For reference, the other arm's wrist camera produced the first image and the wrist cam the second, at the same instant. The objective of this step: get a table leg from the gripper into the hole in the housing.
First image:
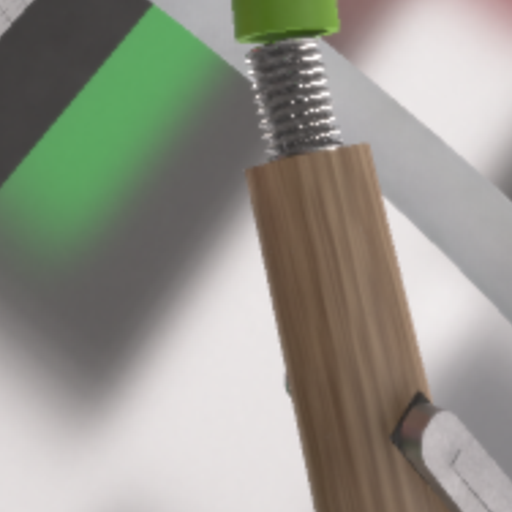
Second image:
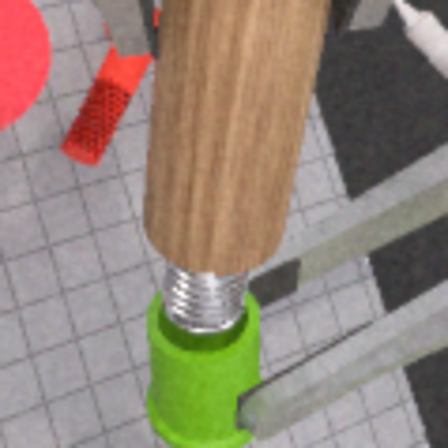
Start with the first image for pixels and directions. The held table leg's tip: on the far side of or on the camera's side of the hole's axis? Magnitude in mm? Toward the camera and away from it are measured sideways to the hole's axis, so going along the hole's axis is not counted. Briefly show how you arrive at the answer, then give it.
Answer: The first image: tip at [281, 46], hole at [287, 35]
The second image: tip at [201, 302], hole at [202, 317]
Let g be the gap along the axis, d the offset away from the first image's camera, and s the offset to the right in the first image
s ≈ -1.4 mm
In the first image it looks 2.0 mm out along the axis: 0.99 g + 0.12 d = 2.0
In the second image it looks 0.0 mm across the axis (right is positive): -0.8 d + 0.6 s = 0.0
Solving: g = 2.1 mm, d = -1.0 mm
Answer: Camera's side, 1.0 mm
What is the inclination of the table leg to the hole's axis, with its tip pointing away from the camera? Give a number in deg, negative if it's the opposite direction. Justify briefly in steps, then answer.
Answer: If it were straight, the table leg would be seen about 84° from end-on
It's seen about 80° from end-on
Its rear end leans 84 - 80 = 4° towards the camera, so its tip points away from the camera
Answer: 4
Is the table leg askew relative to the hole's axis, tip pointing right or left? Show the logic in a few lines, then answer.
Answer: Tip at [281, 46]
50 mm back along its center line: [339, 302]
If it were straight, that would be at [310, 302]
The difference has a component of 28.5 px right
At about 5.25 px/mm, that's 28.5 / 5.25 = 5.4 mm
Its rear end leans asin(5.4 / 50) = 6° that way, so its tip points left
Answer: Left
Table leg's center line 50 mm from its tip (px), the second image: [230, 102]
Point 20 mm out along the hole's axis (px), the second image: [199, 242]
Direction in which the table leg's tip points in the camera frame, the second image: [-0.09, 0.77, 0.63]
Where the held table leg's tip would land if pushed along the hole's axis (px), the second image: [202, 310]
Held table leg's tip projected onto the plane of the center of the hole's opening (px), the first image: [280, 35]
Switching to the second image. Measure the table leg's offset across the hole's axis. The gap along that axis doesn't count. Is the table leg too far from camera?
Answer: Yes
